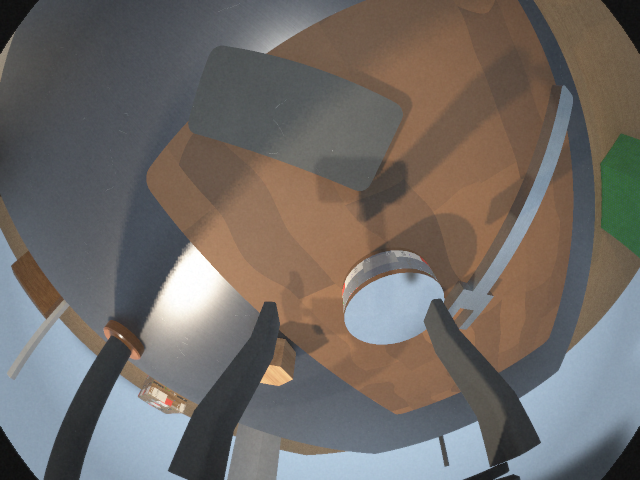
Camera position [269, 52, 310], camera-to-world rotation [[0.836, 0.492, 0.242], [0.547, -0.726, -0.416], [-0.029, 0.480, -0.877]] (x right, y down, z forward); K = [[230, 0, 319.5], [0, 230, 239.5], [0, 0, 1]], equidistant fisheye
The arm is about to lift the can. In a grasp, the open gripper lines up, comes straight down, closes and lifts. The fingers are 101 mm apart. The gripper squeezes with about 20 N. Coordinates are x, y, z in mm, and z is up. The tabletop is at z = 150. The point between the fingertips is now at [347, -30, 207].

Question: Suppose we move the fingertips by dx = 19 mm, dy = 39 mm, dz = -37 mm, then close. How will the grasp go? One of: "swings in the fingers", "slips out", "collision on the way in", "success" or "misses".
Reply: slips out
